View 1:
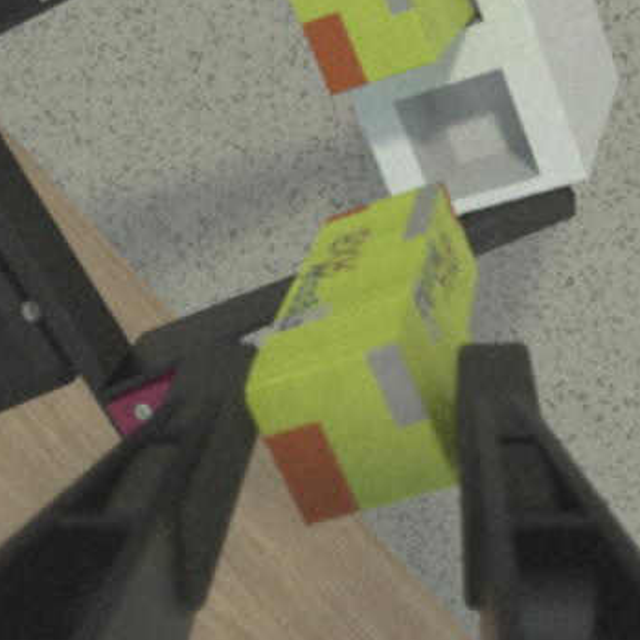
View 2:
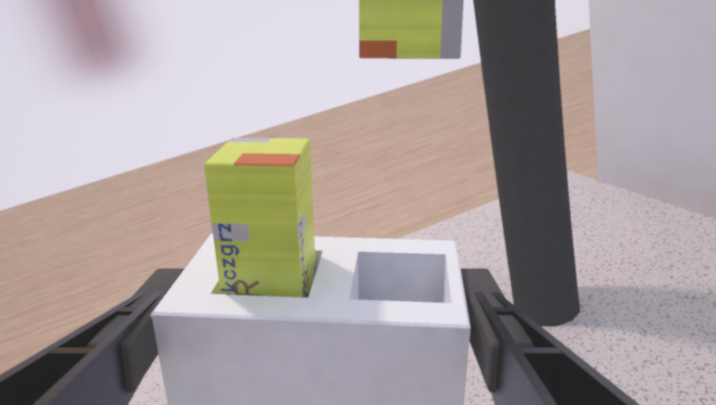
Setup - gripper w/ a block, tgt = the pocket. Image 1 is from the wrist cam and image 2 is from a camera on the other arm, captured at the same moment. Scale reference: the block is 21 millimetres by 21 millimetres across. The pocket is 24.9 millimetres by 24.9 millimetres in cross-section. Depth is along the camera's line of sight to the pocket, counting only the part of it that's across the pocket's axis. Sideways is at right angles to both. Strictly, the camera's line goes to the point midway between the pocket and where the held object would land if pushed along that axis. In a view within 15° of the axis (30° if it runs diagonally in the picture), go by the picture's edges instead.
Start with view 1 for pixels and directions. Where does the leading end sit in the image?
(407, 252)
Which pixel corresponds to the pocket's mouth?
(467, 139)
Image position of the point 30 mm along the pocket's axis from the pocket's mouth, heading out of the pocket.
(434, 192)
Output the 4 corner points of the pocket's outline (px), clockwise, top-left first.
(392, 101), (501, 67), (541, 176), (434, 206)
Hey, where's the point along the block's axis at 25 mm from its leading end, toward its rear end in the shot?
(387, 316)
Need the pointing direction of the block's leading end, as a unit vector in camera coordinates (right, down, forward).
[0.10, -0.37, 0.92]
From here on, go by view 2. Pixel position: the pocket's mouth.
(400, 275)
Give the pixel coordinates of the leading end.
(409, 58)
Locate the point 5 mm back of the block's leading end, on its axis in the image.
(409, 35)
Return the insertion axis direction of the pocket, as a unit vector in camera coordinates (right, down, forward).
[0.01, 0.92, 0.39]
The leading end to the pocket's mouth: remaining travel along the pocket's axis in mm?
56 mm
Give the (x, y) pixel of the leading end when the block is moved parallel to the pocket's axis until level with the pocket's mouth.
(404, 273)
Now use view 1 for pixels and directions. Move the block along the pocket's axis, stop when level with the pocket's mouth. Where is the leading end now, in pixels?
(472, 141)
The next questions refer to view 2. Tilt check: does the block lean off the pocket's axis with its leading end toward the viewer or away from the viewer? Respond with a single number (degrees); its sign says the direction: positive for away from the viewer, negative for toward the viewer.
-8
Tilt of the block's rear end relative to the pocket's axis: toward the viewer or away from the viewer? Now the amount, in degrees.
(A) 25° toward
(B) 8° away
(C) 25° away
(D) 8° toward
B
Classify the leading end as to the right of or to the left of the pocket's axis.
Right
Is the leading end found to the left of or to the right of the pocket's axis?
Right
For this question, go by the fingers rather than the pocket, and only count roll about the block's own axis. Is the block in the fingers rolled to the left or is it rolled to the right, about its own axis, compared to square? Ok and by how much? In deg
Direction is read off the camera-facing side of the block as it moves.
21° right
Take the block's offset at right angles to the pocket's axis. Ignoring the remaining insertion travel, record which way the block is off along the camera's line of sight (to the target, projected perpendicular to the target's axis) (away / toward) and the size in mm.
Away, 1 mm
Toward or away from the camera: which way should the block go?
Toward the camera
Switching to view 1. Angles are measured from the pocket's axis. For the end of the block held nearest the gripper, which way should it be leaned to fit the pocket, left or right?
left
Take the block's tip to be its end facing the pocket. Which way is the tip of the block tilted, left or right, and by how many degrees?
Left, 5 degrees
